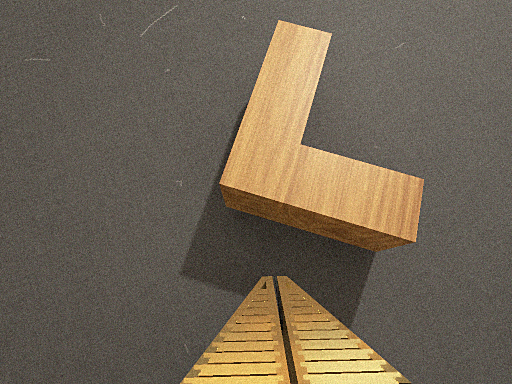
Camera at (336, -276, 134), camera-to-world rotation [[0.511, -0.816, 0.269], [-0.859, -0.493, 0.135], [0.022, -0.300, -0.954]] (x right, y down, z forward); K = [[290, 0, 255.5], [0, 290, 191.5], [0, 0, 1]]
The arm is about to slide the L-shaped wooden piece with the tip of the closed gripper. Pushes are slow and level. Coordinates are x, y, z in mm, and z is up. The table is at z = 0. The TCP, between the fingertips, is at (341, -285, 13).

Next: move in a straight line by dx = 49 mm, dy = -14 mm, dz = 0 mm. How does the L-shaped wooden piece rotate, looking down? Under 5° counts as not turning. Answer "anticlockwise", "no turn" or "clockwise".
anticlockwise

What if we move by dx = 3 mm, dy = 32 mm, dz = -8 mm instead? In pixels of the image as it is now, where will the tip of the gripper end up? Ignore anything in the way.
(212, 238)
